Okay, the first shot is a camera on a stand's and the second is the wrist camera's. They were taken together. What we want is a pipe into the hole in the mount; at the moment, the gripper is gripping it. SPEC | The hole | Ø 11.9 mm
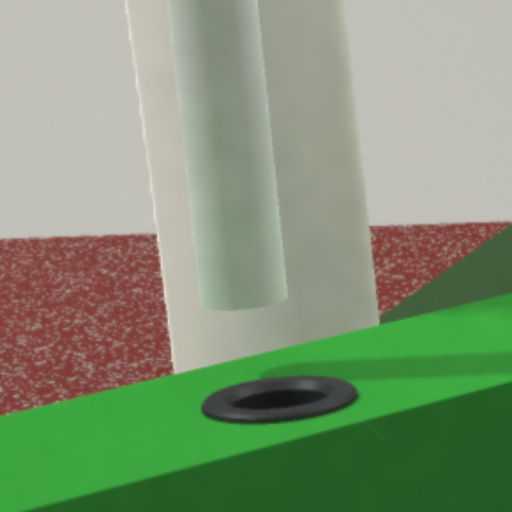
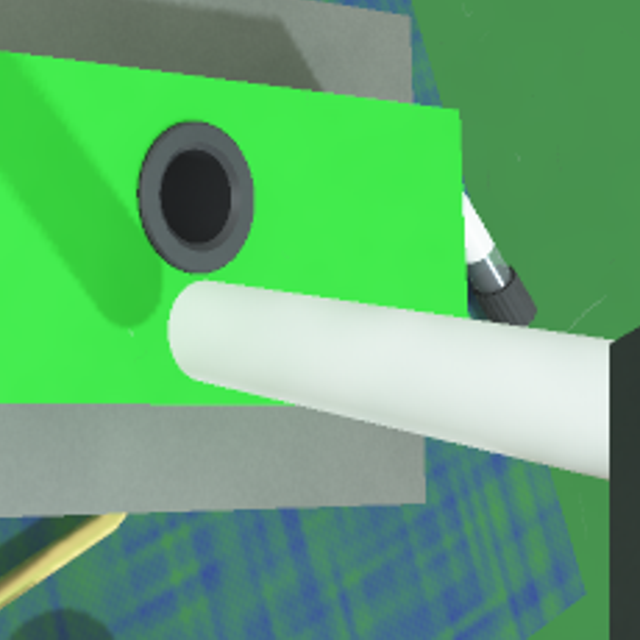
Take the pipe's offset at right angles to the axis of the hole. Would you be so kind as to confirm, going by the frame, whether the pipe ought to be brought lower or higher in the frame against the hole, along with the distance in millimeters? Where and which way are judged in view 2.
Higher, 15.7 mm

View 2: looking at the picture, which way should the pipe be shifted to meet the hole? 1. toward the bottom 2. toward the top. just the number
2

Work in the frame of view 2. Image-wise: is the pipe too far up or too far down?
Too far down

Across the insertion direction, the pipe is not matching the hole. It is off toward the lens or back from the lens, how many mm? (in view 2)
Toward the lens, 4.9 mm.

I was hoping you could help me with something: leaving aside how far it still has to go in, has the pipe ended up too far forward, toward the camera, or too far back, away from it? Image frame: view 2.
forward

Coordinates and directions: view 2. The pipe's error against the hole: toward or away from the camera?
Toward
